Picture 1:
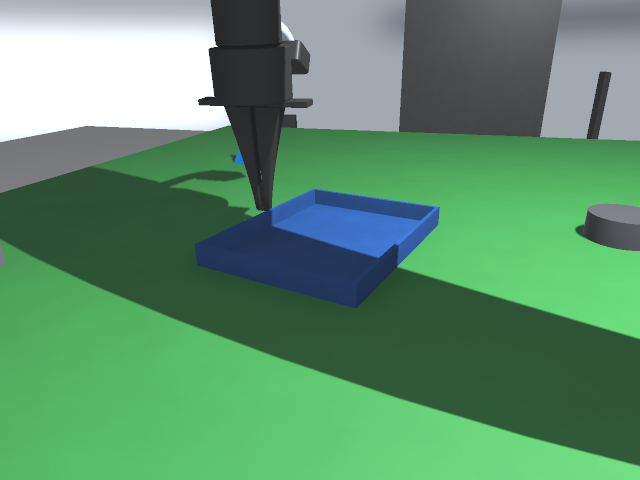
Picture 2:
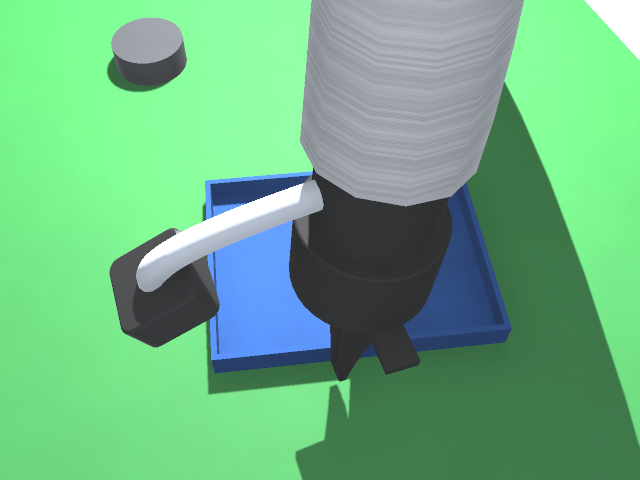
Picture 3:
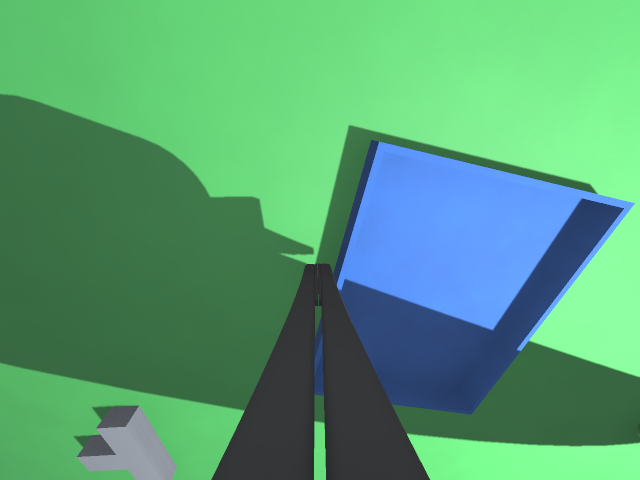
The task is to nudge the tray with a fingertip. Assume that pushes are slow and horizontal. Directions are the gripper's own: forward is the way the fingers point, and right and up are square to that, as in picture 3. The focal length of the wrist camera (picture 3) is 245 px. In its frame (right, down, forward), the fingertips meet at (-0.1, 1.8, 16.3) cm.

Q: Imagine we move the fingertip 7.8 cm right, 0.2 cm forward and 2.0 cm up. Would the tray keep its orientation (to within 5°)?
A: No
